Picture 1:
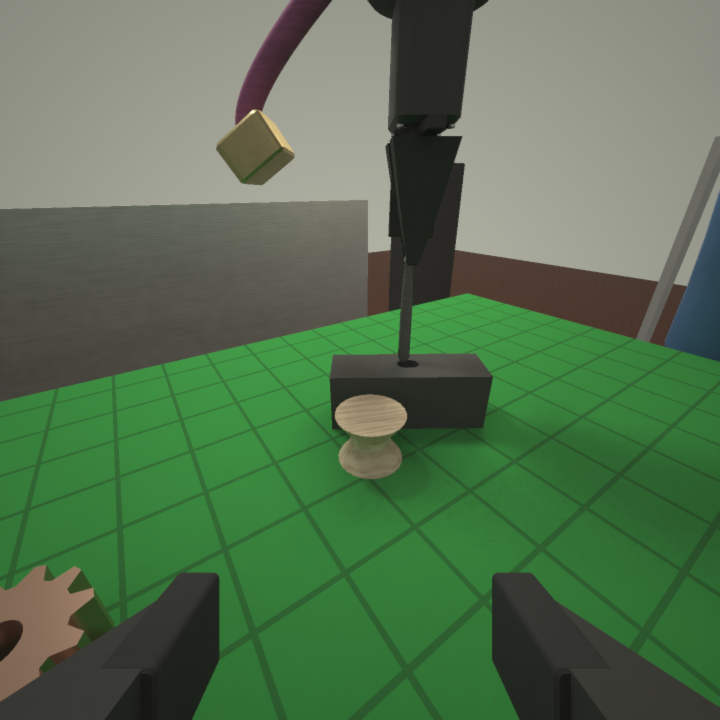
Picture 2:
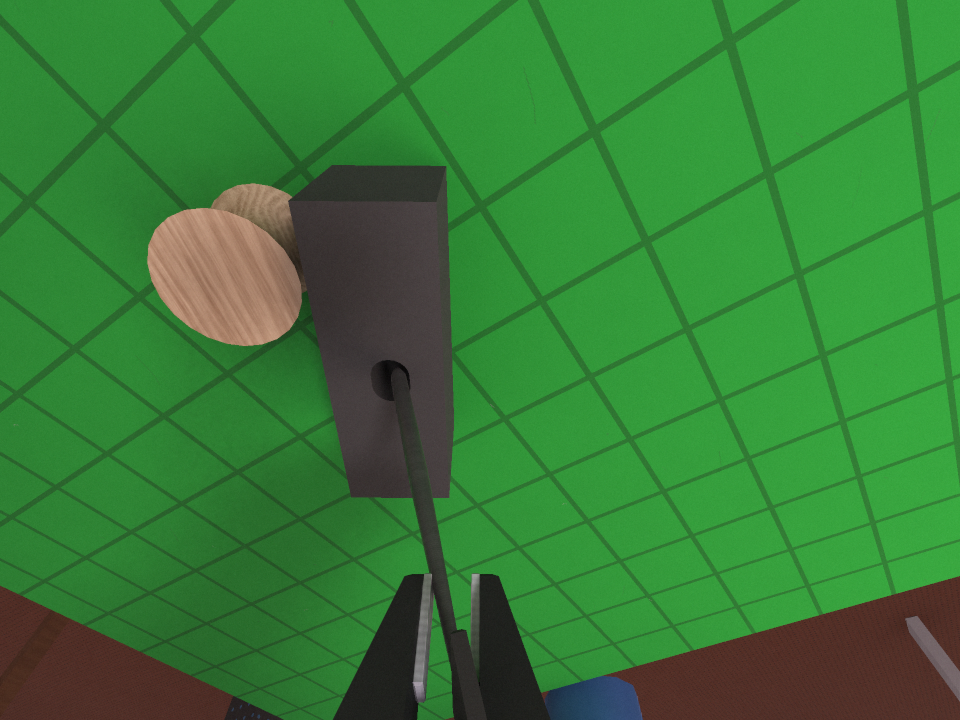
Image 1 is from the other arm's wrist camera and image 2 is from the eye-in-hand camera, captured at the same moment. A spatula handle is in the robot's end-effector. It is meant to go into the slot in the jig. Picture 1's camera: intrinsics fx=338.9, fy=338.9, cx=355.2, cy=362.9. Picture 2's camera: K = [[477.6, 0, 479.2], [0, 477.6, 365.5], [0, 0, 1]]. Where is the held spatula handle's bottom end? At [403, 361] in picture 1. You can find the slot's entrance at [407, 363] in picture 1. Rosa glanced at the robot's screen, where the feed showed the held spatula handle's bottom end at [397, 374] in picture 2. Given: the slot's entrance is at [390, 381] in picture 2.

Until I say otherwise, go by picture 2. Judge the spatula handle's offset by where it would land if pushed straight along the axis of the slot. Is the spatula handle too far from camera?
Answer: No
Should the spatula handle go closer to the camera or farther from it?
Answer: Farther
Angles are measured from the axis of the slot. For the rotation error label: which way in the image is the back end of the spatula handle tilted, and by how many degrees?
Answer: Right, 15°
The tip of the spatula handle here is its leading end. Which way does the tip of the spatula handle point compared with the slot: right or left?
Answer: Left
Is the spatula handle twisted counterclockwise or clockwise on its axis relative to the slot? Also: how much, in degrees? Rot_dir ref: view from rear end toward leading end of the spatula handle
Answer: 0 deg
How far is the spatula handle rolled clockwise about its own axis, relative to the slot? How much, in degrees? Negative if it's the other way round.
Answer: 0
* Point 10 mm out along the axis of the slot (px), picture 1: [408, 351]
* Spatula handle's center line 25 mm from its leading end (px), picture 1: [405, 327]
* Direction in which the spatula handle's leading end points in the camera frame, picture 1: [-0.03, 0.98, 0.21]
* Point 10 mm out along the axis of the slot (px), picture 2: [385, 400]
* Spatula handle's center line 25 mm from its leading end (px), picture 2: [408, 428]
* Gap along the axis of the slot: 0.5 mm
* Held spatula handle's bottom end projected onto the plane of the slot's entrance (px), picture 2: [397, 373]
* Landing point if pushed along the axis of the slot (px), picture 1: [403, 362]
